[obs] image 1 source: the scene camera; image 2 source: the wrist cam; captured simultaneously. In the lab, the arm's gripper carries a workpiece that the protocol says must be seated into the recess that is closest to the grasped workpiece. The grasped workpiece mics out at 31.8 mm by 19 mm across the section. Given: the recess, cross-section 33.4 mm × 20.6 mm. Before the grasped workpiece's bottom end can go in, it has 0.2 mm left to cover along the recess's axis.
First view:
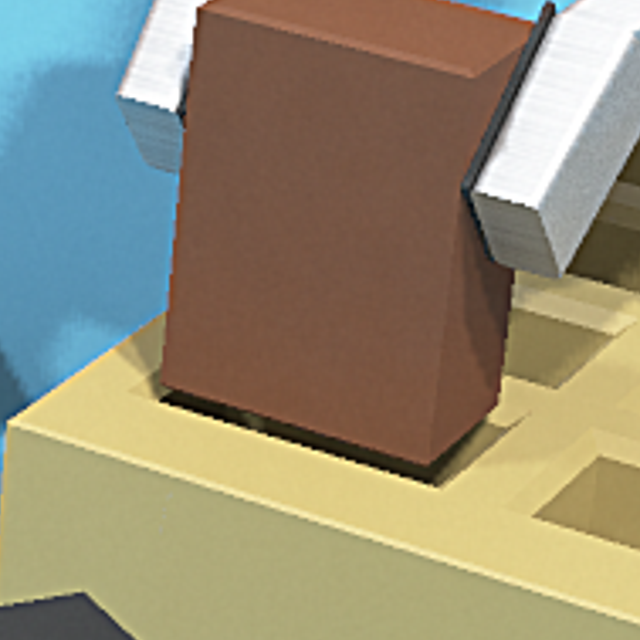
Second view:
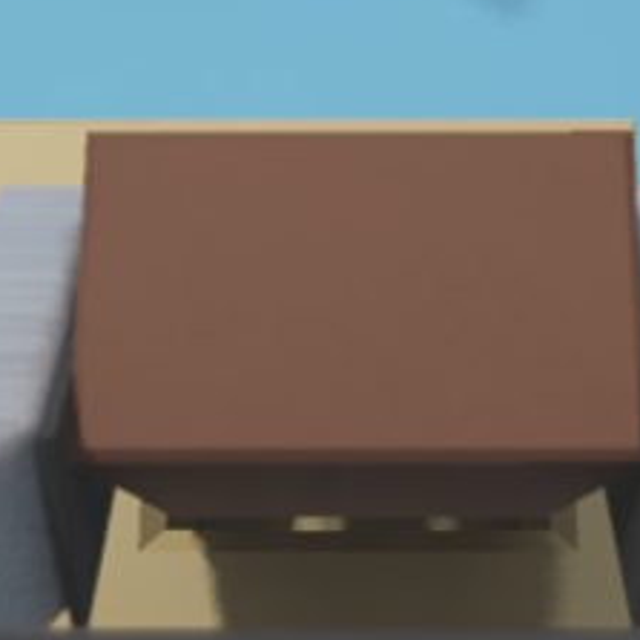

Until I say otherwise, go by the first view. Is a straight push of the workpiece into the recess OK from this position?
Yes. It's lined up and straight, so slide it straight in.

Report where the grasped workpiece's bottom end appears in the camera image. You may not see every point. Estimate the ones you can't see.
(328, 399)

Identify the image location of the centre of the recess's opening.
(329, 401)

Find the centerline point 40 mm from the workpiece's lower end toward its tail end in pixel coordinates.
(365, 63)

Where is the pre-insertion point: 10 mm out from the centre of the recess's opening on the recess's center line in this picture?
(338, 319)

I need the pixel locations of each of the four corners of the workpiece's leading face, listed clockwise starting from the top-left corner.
(167, 388), (238, 336), (489, 410), (423, 467)

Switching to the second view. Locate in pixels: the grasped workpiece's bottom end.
(359, 406)

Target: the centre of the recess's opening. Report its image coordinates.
(358, 407)

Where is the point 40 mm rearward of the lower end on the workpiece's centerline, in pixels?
(359, 310)

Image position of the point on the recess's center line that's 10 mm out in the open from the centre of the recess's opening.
(357, 389)

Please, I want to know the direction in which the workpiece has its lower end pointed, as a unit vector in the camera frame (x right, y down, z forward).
[0.01, 0.27, 0.96]

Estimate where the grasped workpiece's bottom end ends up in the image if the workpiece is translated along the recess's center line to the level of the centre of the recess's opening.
(359, 406)

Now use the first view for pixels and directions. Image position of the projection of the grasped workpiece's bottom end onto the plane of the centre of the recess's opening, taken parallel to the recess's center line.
(327, 401)

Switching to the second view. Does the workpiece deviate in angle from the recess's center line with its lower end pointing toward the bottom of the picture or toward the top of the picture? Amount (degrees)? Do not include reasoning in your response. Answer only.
0°

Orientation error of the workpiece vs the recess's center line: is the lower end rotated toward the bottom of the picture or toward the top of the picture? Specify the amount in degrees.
0°
